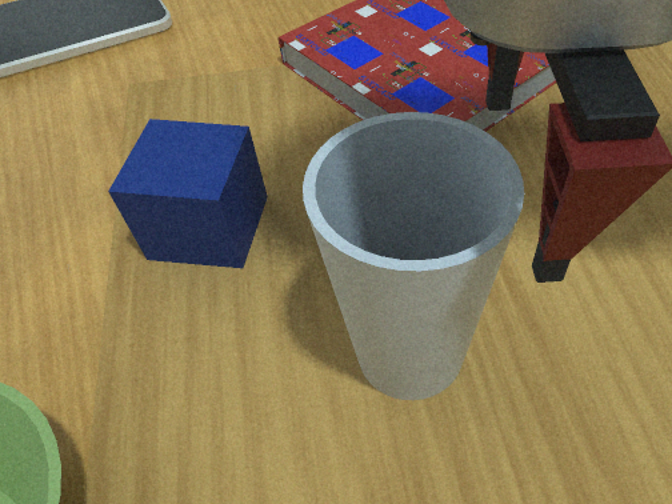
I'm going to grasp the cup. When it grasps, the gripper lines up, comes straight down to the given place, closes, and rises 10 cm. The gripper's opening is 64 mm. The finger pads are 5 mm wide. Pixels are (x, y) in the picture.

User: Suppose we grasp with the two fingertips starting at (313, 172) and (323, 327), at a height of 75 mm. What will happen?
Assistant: It slips out as the fingers close.
